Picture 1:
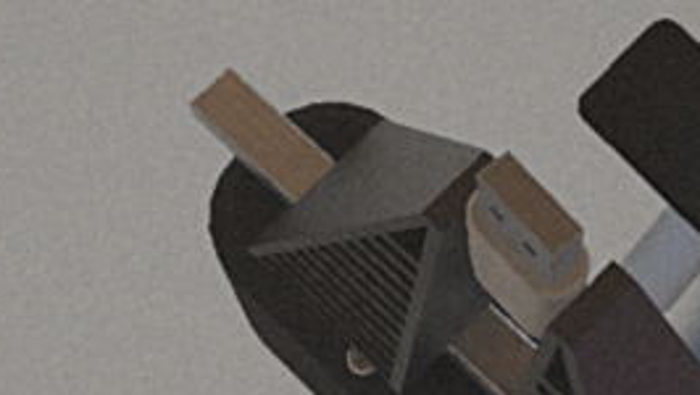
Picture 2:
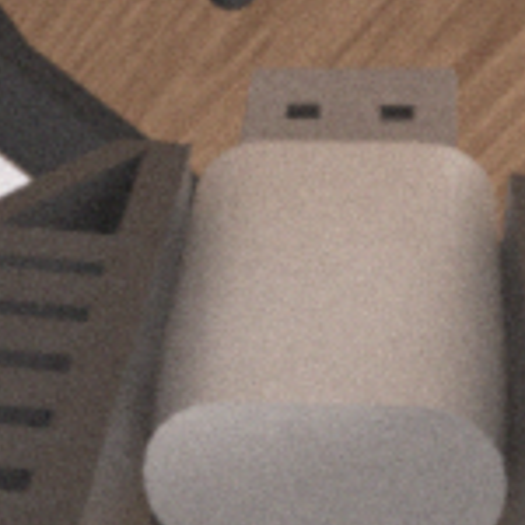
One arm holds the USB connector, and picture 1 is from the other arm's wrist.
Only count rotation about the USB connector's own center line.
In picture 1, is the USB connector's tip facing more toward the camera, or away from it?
toward
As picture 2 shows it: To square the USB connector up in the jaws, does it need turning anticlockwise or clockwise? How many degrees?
clockwise, 5°
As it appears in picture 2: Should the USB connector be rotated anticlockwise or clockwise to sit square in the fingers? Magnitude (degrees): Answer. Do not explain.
clockwise, 5°
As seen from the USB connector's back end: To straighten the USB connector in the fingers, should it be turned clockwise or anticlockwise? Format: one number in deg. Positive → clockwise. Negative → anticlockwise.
5
